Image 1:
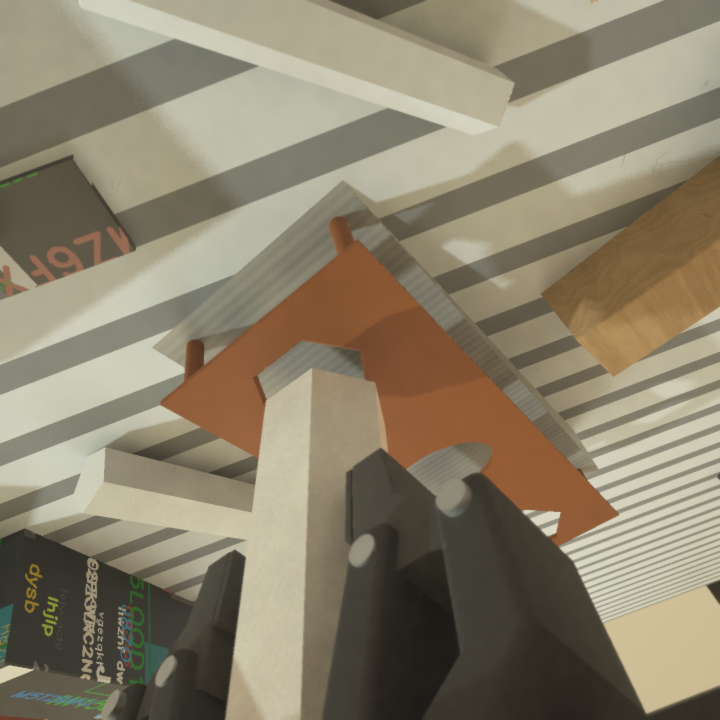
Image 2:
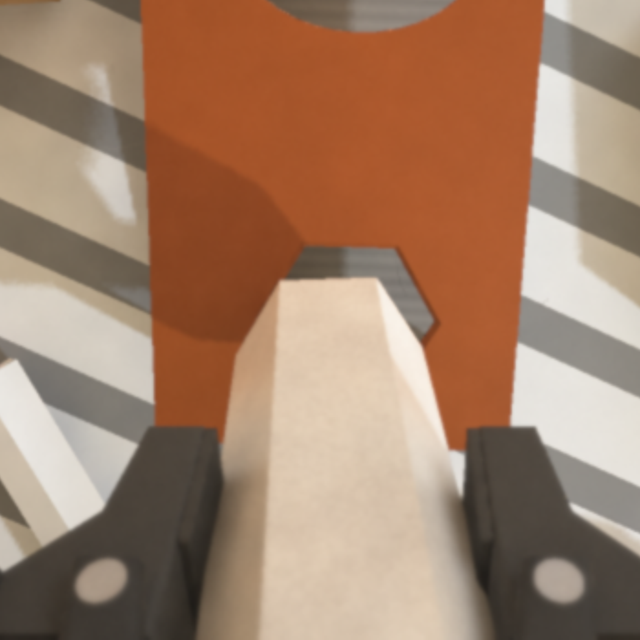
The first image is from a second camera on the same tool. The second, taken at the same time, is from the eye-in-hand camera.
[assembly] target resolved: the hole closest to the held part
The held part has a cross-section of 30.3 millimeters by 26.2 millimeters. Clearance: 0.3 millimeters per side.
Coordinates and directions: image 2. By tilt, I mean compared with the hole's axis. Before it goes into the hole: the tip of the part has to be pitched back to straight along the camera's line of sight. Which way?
Away from the lens
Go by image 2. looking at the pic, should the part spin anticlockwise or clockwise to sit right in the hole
clockwise
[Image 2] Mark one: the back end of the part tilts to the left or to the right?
right
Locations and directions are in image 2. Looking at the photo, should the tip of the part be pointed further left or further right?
It should be pointed further right.
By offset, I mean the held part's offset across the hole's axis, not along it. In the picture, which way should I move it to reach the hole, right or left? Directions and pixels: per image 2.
right
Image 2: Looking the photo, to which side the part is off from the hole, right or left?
Left
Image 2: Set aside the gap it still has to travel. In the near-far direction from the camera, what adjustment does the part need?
Move it nearer the camera.
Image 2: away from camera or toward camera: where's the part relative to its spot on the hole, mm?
away from camera, 0.7 mm
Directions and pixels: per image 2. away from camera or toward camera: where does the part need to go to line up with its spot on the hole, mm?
toward camera, 0.7 mm
